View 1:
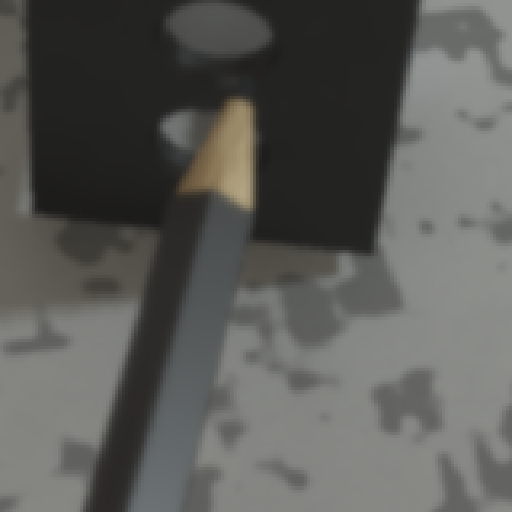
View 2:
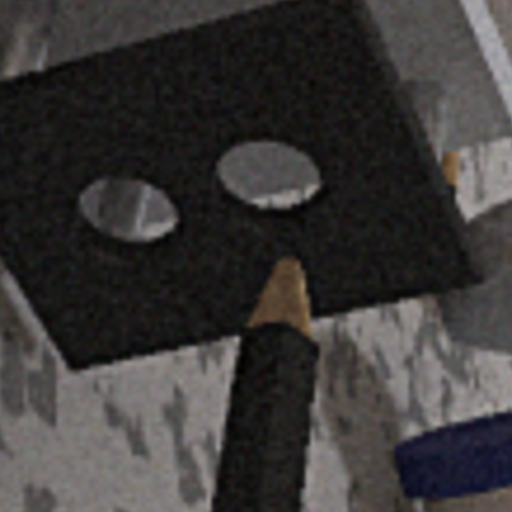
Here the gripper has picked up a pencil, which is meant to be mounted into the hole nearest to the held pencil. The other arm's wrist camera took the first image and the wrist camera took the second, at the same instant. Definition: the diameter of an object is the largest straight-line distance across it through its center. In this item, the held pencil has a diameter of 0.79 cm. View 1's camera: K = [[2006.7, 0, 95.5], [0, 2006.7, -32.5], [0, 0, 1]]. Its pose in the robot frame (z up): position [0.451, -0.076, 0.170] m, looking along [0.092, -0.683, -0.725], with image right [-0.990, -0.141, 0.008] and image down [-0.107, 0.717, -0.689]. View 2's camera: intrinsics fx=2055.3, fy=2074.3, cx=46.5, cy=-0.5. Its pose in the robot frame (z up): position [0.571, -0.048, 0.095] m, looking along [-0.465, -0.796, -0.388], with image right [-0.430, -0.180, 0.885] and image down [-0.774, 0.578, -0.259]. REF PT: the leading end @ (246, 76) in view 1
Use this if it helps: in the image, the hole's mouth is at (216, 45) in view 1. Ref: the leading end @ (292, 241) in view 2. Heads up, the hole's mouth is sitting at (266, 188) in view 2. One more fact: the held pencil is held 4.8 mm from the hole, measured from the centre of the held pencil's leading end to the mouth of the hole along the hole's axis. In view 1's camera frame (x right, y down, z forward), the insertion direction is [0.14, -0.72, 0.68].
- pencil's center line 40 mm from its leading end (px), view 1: (148, 456)
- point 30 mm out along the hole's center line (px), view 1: (179, 321)
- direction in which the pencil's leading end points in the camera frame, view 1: [0.24, -0.67, 0.70]
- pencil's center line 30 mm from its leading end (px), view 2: (262, 459)
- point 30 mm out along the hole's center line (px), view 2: (233, 422)
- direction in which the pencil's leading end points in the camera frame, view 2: [0.18, -0.49, 0.85]
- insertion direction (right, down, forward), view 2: [0.18, -0.58, 0.80]
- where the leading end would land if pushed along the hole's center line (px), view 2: (296, 208)
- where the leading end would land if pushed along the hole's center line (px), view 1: (251, 36)
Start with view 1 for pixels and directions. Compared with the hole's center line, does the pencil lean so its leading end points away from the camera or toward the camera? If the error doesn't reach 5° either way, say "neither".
neither
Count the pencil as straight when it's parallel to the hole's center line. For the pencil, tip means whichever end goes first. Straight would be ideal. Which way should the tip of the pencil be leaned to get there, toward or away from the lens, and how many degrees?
Toward the lens, 2°
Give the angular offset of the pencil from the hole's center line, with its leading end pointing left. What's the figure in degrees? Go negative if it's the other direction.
-6
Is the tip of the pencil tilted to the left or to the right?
The tip is tilted to the right.
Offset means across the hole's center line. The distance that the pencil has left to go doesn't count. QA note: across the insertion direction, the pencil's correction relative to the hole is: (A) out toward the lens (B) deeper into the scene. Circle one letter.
B
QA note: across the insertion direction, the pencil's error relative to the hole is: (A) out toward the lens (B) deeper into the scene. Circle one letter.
A
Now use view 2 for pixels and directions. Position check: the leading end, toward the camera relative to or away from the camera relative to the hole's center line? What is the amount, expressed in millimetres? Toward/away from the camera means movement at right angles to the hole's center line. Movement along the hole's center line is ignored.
away, 1.9 mm
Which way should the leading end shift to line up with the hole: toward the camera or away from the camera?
toward
